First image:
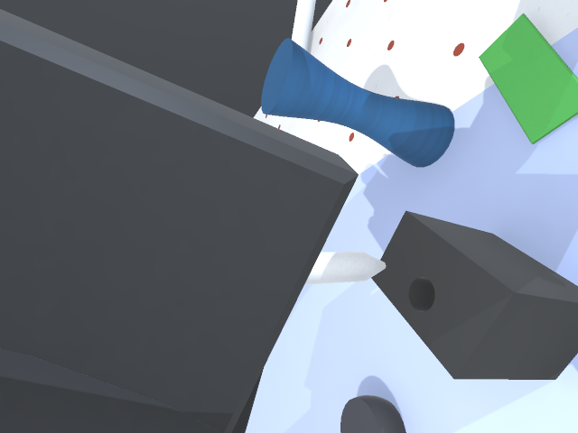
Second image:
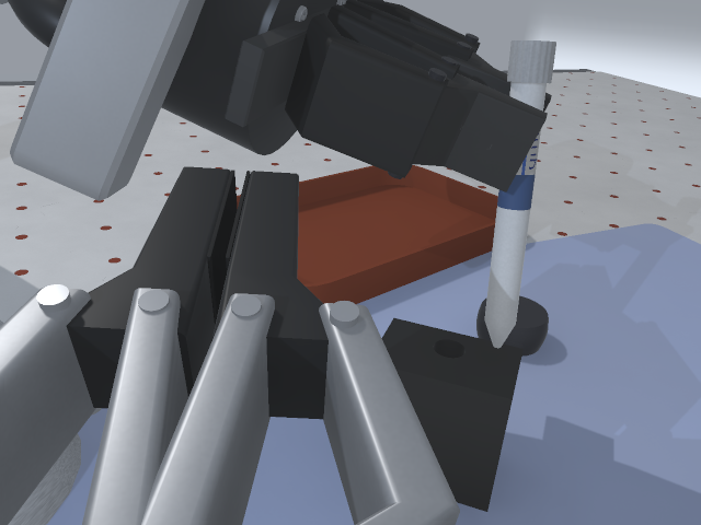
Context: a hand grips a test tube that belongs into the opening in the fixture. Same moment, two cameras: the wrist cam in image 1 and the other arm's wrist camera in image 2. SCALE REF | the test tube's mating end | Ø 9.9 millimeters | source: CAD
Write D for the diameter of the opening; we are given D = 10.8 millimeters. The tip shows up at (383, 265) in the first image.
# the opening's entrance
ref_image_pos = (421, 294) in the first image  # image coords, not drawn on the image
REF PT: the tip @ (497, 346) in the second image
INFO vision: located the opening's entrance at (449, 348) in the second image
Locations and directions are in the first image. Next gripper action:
Swing the test tube's rear end 9° toward the top of the picture, pivoting on its tip. Shift the test tube 7.4 mm toward the bottom of the picture and 13.2 mm to the near side. Then guide it straight in.
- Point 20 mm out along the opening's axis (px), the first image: (370, 287)
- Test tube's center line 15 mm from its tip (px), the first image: (347, 266)
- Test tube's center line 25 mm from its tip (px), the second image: (505, 274)
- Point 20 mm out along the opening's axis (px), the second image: (457, 297)
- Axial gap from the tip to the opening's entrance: 5.1 mm
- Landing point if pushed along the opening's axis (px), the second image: (494, 359)
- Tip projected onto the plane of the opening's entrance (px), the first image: (394, 267)

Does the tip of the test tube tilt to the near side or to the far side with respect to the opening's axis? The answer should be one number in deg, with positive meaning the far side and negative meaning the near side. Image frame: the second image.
-9

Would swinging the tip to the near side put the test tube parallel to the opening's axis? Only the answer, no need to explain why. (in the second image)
No
